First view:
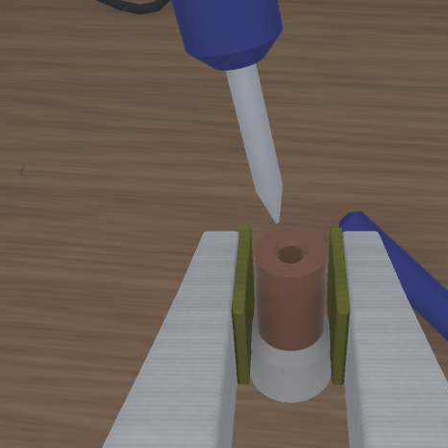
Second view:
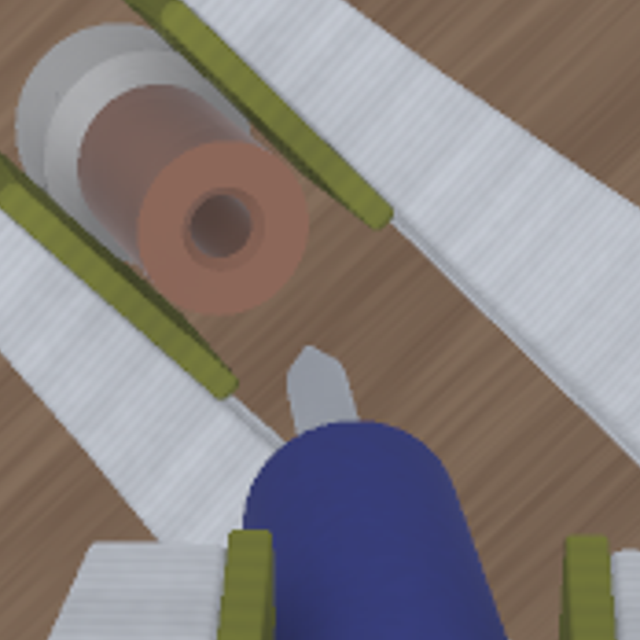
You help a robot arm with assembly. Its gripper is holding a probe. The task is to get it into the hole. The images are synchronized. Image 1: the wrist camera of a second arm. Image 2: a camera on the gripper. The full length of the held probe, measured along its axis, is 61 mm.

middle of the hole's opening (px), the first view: [290, 251]
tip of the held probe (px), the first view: [277, 222]
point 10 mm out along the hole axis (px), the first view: [290, 184]
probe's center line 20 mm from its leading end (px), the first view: [233, 37]
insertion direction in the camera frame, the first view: [0.02, 0.73, 0.68]
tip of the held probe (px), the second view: [308, 349]
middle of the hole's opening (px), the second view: [224, 229]
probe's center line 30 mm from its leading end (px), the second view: [379, 633]
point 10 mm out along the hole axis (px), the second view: [282, 284]
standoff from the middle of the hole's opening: 0.0080 m
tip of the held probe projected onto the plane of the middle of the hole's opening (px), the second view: [261, 302]
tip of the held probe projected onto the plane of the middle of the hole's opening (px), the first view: [278, 275]
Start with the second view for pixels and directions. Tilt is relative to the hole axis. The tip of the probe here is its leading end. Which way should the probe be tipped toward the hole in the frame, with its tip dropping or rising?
dropping
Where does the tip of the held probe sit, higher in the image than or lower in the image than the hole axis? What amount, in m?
lower, 0.0040 m
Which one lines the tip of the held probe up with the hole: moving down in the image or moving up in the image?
up
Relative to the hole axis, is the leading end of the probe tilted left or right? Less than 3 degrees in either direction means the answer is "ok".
right
